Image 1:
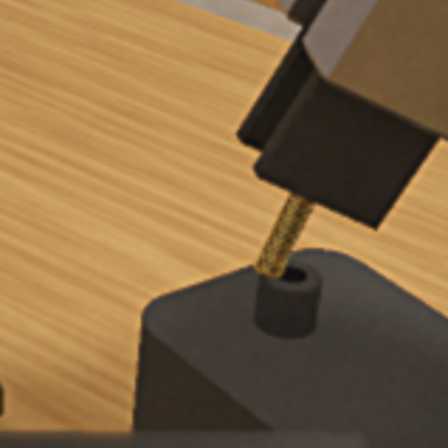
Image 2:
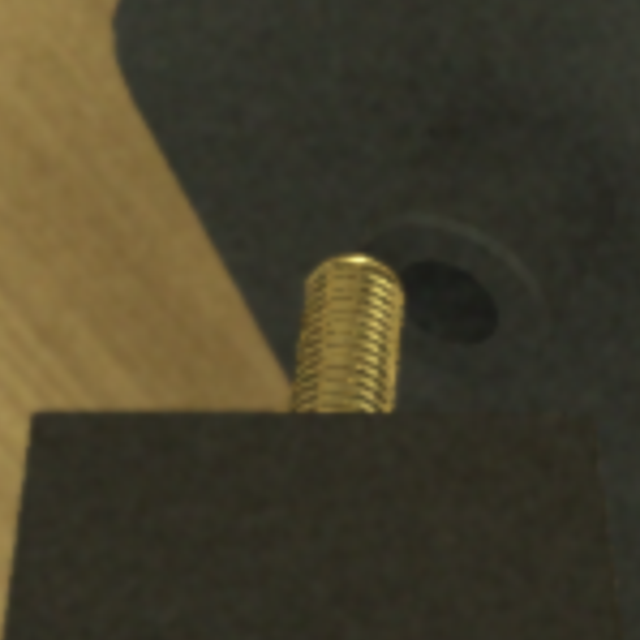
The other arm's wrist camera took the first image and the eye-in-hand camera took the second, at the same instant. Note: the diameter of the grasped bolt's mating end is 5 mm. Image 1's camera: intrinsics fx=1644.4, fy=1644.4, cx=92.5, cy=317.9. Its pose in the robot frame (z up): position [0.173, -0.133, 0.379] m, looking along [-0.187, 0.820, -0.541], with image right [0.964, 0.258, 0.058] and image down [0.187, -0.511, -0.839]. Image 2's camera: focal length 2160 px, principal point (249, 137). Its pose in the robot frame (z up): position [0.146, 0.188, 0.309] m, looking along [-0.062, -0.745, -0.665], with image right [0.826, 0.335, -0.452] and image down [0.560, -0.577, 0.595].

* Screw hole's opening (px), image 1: (291, 274)
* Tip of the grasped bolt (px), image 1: (265, 271)
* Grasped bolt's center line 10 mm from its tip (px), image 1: (291, 220)
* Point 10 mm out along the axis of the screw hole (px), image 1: (298, 222)
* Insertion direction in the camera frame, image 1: [-0.06, 0.84, 0.54]
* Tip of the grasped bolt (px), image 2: (355, 289)
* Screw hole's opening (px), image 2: (446, 303)
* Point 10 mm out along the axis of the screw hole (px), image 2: (363, 441)
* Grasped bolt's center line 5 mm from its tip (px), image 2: (347, 358)
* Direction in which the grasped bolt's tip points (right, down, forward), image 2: [0.12, -0.61, 0.78]
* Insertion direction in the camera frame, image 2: [0.45, -0.59, 0.66]
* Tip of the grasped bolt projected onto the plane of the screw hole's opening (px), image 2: (363, 277)
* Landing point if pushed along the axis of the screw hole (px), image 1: (265, 276)

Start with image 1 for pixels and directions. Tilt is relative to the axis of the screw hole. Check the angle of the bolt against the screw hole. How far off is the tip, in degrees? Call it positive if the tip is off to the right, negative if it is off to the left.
-18°

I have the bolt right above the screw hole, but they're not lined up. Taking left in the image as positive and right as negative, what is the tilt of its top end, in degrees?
-18°

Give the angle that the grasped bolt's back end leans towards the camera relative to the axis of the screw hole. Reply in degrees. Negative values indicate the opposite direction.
-9

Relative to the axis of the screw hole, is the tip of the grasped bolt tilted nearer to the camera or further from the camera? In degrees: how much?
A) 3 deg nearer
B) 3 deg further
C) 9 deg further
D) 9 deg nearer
D

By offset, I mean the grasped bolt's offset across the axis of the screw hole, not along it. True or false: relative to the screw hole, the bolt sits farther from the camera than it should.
False

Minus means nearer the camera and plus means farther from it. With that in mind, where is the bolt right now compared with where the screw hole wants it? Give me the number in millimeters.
-2 mm

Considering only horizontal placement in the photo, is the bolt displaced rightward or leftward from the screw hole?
It's displaced leftward.
